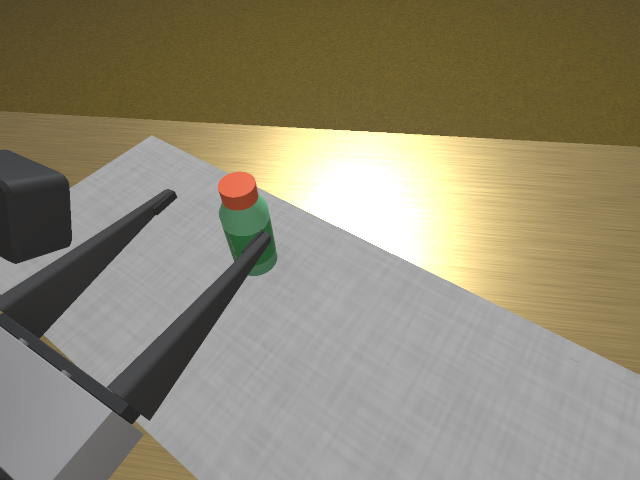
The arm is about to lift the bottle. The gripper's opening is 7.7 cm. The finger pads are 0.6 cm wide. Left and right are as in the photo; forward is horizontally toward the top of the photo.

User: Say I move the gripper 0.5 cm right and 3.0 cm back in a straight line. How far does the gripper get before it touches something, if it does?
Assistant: All the way
